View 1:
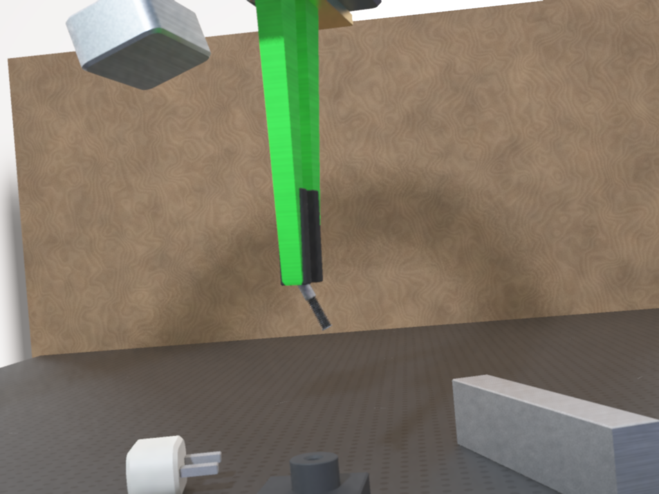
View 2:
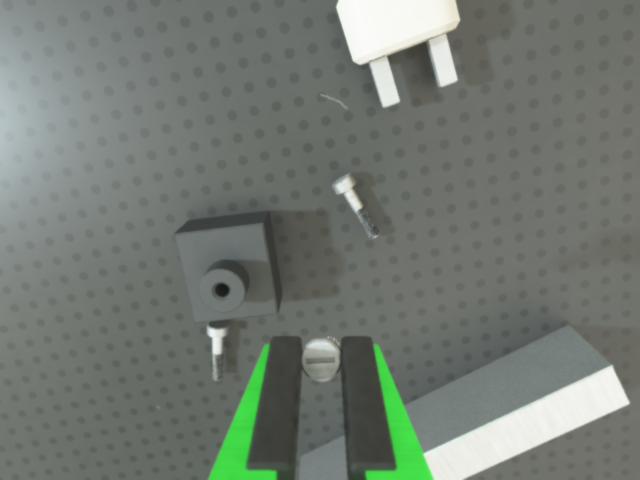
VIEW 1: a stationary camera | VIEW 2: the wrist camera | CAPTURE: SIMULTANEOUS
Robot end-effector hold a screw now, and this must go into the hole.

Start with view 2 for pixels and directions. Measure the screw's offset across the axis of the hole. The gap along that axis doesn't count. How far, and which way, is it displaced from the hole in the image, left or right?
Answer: 38.7 mm right
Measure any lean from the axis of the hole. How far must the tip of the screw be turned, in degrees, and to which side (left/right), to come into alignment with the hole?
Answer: 11.1 degrees, left
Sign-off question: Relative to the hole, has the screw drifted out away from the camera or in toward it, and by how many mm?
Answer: In toward the camera, 12.7 mm
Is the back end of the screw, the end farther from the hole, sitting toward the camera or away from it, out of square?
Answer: Toward the camera
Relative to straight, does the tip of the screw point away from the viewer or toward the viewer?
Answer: away
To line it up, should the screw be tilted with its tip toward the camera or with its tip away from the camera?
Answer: Tilt it 21.3° with its tip toward the camera.
